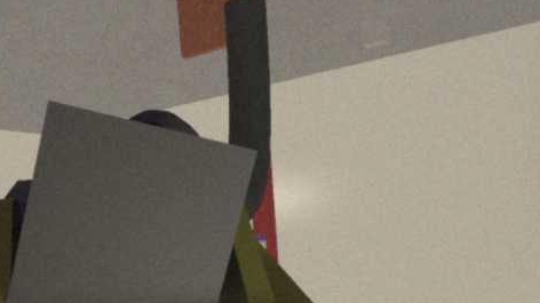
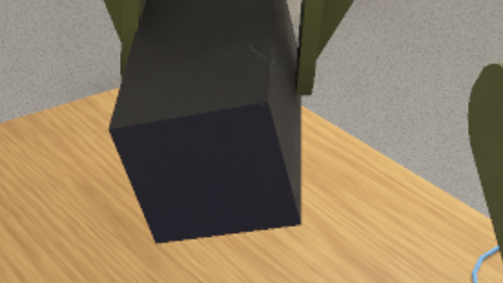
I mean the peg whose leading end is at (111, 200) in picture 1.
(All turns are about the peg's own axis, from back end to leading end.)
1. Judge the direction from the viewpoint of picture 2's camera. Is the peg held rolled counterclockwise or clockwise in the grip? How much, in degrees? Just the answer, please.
counterclockwise, 17°

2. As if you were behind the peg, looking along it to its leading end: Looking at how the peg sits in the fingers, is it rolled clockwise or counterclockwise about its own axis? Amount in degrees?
clockwise, 17°

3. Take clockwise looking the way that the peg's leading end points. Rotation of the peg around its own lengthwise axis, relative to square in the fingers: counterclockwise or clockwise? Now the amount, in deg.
clockwise, 17°

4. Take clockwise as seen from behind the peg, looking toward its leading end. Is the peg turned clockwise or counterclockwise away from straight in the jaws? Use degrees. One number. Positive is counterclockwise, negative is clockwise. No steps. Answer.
-17
